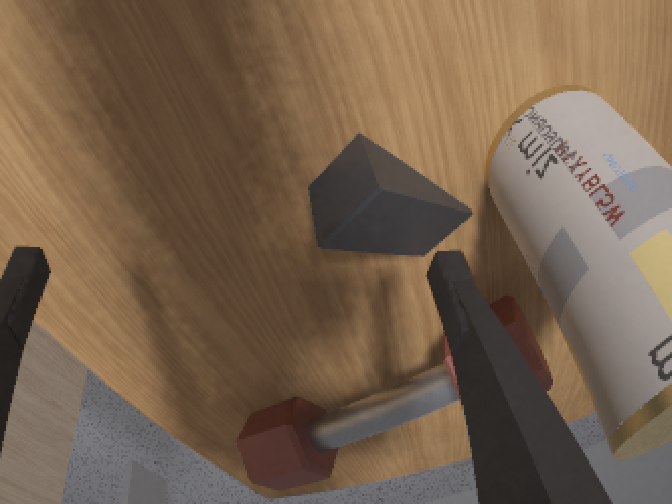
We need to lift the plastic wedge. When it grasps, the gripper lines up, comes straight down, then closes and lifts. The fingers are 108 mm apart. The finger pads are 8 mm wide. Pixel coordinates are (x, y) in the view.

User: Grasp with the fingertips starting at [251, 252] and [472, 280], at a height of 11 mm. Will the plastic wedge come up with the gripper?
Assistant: No
